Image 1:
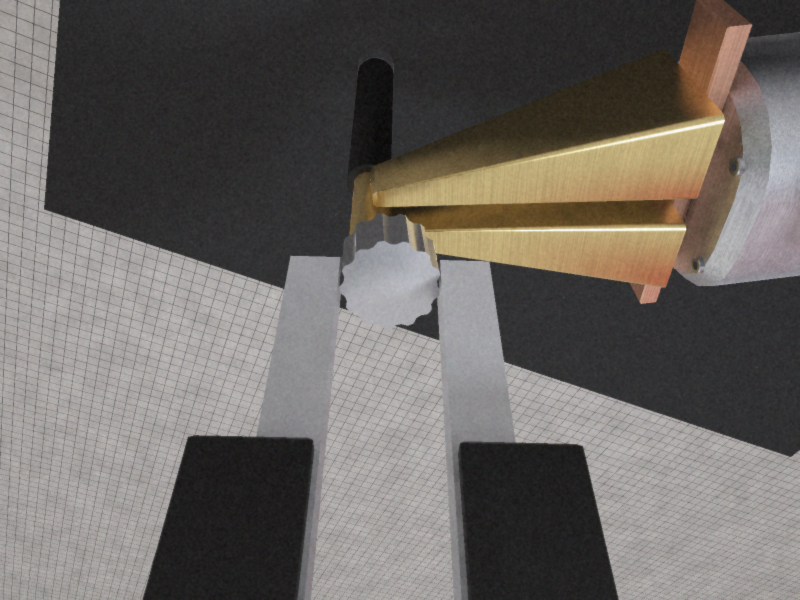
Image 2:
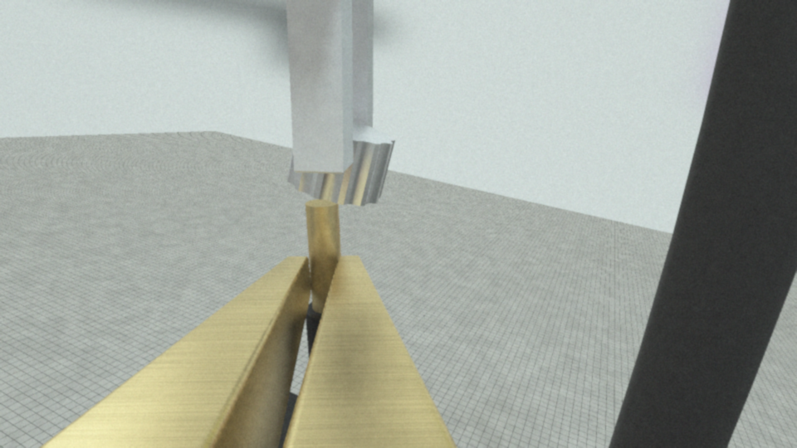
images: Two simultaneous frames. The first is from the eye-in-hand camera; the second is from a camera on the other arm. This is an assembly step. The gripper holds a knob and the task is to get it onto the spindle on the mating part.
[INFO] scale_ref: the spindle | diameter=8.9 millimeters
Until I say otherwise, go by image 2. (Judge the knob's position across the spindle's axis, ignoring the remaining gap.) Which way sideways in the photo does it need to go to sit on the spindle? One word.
left
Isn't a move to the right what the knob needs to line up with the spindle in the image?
No
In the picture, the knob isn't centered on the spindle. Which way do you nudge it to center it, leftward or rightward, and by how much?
Leftward, 3.5 mm
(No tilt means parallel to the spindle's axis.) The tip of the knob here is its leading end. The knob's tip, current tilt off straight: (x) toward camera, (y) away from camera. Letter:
y
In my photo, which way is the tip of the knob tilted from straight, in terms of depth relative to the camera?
Away from the camera
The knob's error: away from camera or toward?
Toward the camera.
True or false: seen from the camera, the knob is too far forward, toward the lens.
True
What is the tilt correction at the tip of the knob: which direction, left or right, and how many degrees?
Right, 14°
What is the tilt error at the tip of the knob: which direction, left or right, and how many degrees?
Left, 14°
